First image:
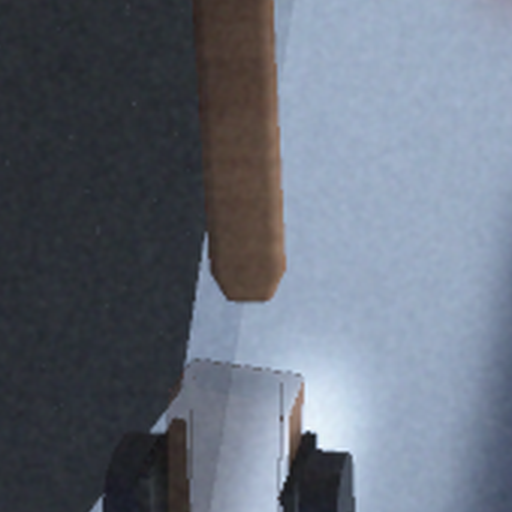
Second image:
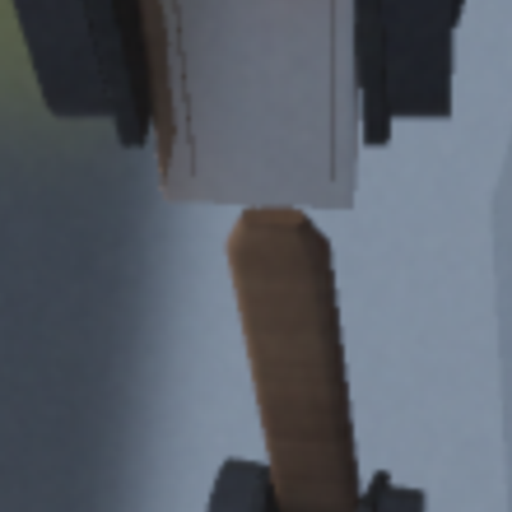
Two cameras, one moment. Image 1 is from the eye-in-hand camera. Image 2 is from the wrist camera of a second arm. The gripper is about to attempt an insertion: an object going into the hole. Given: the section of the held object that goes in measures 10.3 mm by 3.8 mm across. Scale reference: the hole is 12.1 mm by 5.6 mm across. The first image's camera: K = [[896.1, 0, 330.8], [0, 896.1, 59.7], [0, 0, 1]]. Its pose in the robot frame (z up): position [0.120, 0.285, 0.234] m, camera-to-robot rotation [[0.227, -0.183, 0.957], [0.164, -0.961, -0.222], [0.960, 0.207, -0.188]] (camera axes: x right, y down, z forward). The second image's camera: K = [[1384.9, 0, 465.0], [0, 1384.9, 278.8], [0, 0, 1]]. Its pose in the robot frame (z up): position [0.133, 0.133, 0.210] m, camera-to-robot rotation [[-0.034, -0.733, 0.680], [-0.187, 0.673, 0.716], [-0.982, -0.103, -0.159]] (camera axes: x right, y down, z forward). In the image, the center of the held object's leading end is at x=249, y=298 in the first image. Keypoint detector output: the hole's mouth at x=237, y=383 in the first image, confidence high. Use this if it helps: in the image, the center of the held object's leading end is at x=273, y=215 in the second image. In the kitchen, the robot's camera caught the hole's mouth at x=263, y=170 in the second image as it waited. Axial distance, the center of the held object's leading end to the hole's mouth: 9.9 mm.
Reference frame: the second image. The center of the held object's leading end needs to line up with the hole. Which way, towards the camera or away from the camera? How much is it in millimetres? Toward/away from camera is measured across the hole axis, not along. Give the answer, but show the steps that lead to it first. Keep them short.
The second image: leading end at x=273, y=215, hole at x=263, y=170
The first image: leading end at x=249, y=298, hole at x=237, y=383
Let g be the gap along the axis, d the offset away from the second image's camera, and s the offset to the right in the second image
s ≈ 0.6 mm
In the second image it looks 4.2 mm out along the axis: 0.74 g - 0.68 d = 4.2
In the first image it looks 10.7 mm out along the axis: 0.85 g + 0.48 d + 0.21 s = 10.7
Solving: g = 9.9 mm, d = 4.6 mm
Answer: towards, 4.6 mm

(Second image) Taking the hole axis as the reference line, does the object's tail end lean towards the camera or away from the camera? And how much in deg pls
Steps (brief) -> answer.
Leading end at x=273, y=215
30 mm back along its center line: x=305, y=411
If it were straight, that would be at x=283, y=410
The difference has a component of 3.0 px towards the camera
At about 7.26 px/mm, that's 3.0 / 7.26 = 0.4 mm
Its tail end leans asin(0.4 / 30) = 1° that way, so its leading end points away from the camera
Answer: towards, 1°
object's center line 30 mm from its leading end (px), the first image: x=237, y=78
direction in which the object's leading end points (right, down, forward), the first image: [0.03, 0.98, 0.19]
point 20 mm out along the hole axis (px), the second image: x=272, y=322
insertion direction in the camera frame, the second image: [0.06, -0.68, -0.73]
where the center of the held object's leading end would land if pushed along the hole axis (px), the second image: x=269, y=136
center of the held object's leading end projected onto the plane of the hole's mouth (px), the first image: x=247, y=365

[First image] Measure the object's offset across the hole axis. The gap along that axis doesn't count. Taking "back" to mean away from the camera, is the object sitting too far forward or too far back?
too far back

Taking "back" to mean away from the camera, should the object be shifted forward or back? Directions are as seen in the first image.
forward

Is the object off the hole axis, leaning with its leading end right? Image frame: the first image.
yes
